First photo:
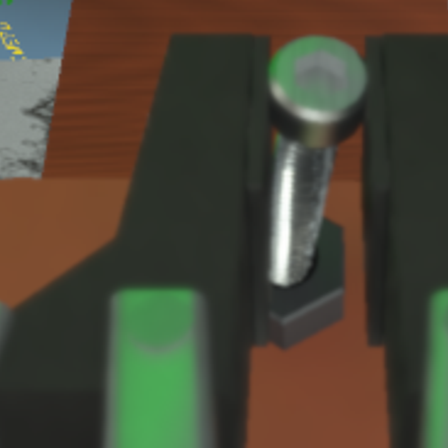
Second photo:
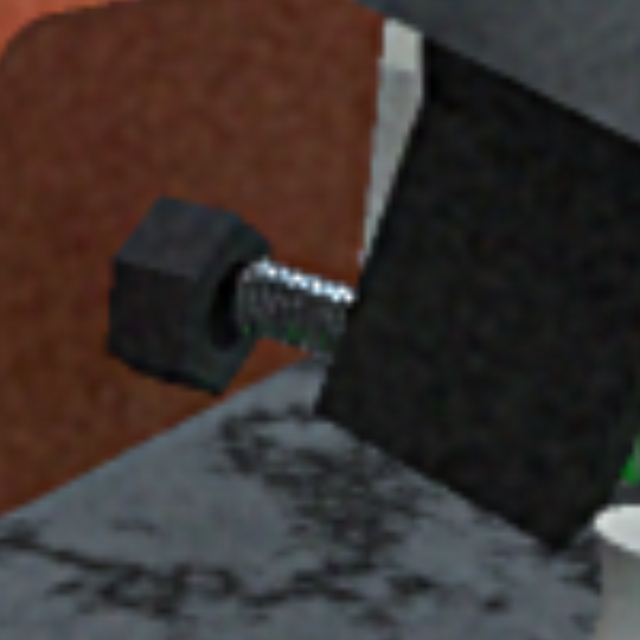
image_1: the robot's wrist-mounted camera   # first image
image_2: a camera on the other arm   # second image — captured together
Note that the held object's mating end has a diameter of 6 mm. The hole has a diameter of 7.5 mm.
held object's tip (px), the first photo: (283, 260)
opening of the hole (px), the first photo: (285, 256)
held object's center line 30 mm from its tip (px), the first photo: (314, 105)
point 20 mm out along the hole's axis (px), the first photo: (281, 163)
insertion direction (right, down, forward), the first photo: [0.00, 0.66, 0.75]
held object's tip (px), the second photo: (253, 295)
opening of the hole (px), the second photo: (232, 307)
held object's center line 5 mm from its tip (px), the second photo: (306, 311)
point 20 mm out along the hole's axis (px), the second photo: (465, 364)
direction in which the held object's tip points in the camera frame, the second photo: [-0.77, -0.25, 0.59]
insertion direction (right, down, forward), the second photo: [-0.84, -0.20, 0.51]
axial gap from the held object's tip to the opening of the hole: 1.7 mm
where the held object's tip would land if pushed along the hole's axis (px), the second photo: (234, 290)
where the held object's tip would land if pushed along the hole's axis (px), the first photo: (283, 267)
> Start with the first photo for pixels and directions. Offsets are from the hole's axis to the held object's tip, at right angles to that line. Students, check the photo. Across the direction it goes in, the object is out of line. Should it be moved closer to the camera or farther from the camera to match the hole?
Farther
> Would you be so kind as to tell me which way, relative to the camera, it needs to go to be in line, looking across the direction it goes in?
Away from the camera
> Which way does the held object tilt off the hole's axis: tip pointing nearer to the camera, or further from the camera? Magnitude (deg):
nearer, 1°
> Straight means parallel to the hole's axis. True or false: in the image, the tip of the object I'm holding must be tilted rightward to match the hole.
True
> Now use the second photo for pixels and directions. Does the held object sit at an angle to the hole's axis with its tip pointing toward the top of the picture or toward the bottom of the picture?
up
